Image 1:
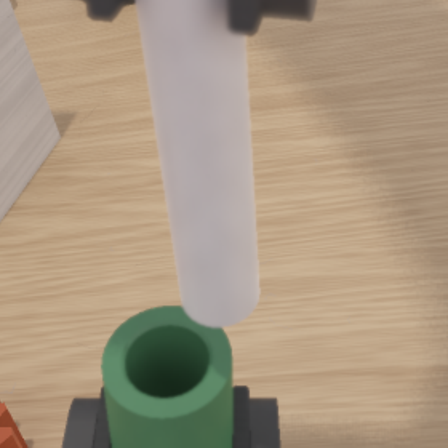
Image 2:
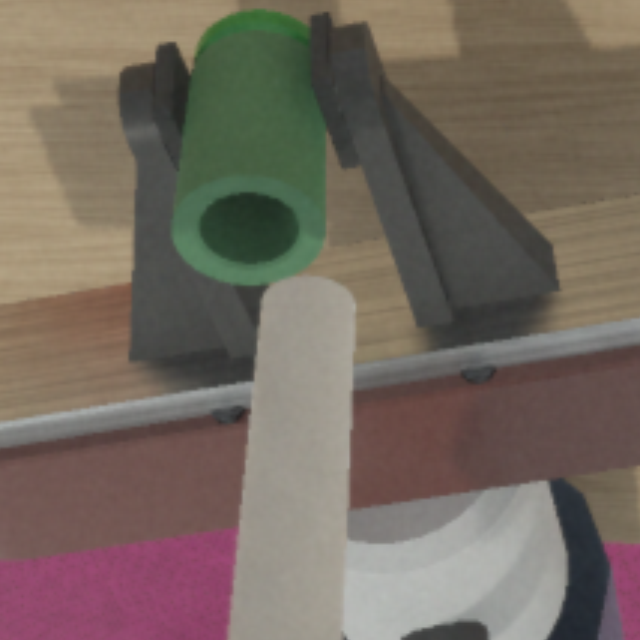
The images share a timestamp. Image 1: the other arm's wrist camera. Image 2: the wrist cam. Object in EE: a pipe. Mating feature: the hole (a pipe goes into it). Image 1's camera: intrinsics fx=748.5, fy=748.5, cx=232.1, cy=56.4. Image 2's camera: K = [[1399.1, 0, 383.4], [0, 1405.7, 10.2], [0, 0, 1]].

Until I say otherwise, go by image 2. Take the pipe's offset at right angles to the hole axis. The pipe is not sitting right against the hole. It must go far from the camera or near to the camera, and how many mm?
Far from the camera, by 1.9 mm.

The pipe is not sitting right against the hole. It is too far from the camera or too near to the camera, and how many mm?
Too near to the camera, by 1.9 mm.

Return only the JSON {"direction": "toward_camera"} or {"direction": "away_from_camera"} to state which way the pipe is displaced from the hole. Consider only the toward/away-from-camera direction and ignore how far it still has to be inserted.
{"direction": "toward_camera"}

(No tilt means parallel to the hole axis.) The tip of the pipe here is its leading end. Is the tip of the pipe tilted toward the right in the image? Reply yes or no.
yes

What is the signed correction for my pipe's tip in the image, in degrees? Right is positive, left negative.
-2°

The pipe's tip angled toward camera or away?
toward

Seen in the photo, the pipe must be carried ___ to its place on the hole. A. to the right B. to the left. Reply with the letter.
B

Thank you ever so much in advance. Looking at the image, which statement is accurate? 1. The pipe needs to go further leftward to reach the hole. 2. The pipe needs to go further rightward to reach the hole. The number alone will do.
1

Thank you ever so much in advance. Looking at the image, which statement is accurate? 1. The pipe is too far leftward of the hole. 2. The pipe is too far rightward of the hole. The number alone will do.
2
